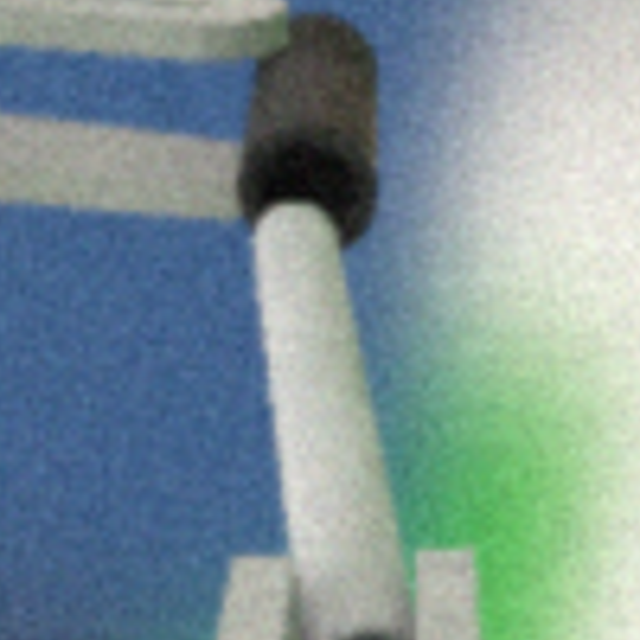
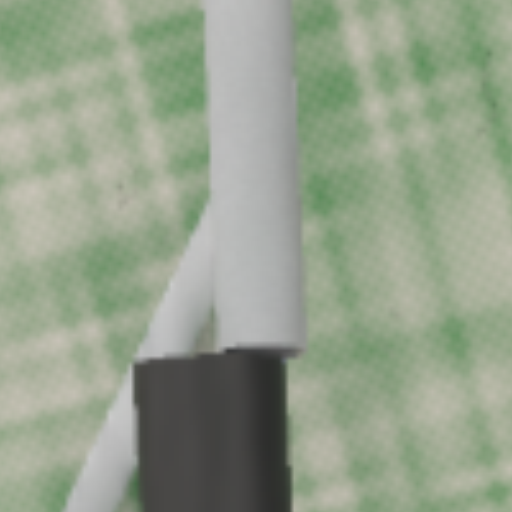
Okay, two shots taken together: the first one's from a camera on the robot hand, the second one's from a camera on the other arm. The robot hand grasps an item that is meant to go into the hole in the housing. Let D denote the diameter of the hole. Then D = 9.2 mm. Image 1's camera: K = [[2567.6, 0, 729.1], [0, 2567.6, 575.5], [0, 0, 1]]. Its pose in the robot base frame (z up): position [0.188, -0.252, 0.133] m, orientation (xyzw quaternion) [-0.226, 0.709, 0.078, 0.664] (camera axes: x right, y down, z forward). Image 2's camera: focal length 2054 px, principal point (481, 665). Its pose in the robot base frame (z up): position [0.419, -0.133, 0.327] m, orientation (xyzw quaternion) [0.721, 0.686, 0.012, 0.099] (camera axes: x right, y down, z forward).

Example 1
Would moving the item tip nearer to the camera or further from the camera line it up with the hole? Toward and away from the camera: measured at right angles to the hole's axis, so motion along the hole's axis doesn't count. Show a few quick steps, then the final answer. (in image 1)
Image 1: leading end at (295, 242), hole at (307, 192)
Image 2: leading end at (262, 353), hole at (208, 362)
Let g be the gap along the axis, d the offset away from image 1's camera, and s the offset to the right in image 1
s ≈ -0.8 mm
In image 1 it looks 4.7 mm out along the axis: 0.31 g + 0.95 d = 4.7
In image 2 it looks 0.6 mm out along the axis: 0.99 g + 0.02 d - 0.1 s = 0.6
Solving: g = 0.4 mm, d = 4.8 mm
Answer: Nearer
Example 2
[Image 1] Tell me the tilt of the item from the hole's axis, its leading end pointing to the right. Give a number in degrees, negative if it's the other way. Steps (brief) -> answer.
Leading end at (295, 242)
50 mm back along its center line: (330, 458)
If it were straight, that would be at (276, 457)
The difference has a component of 54.2 px to the right
At about 13.31 px/mm, that's 54.2 / 13.31 = 4.1 mm
Its tail end leans asin(4.1 / 50) = 5° that way, so its leading end points to the left
Answer: -5
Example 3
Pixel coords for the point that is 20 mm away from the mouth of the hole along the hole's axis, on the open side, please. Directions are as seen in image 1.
(302, 264)
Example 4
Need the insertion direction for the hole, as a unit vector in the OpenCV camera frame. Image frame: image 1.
[-0.12, -0.44, 0.89]
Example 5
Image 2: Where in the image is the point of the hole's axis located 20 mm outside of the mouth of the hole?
(196, 126)
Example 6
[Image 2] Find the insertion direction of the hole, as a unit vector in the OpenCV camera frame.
[0.05, 1.00, 0.05]
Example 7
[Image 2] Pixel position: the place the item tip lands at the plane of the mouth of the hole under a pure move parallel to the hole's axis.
(263, 358)
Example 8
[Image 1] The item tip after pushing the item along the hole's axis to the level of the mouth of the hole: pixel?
(295, 240)
